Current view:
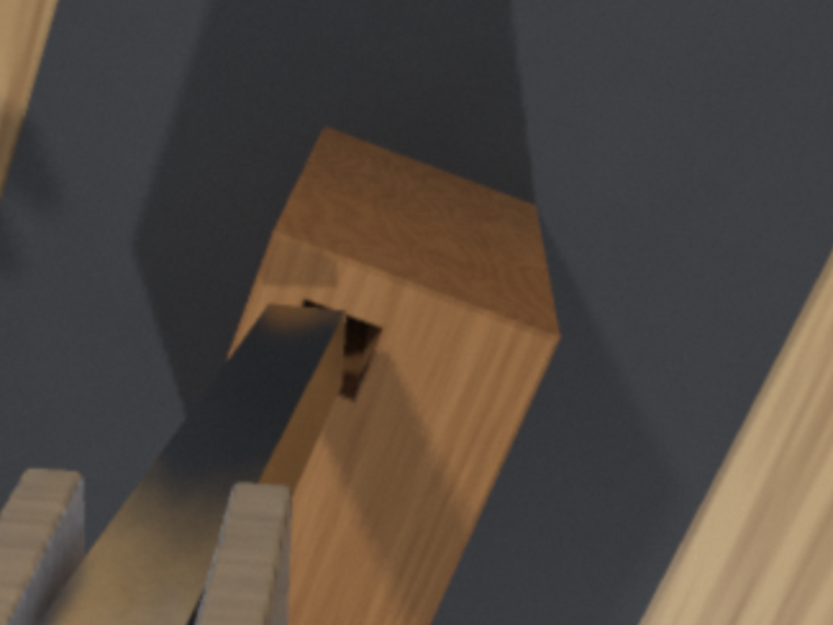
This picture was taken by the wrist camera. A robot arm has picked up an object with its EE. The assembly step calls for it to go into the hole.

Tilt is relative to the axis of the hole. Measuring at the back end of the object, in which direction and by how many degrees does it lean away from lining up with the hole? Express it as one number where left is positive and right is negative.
+4.1°

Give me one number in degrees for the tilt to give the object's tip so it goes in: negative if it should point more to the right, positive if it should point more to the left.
+4.1°

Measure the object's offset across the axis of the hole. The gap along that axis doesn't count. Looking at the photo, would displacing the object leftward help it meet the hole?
No

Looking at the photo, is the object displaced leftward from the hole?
Yes

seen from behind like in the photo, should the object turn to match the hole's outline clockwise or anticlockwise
clockwise

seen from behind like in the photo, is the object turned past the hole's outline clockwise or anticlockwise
anticlockwise

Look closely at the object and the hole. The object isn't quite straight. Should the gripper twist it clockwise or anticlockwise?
clockwise

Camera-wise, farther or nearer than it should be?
Nearer

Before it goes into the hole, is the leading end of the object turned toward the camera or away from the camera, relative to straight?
away
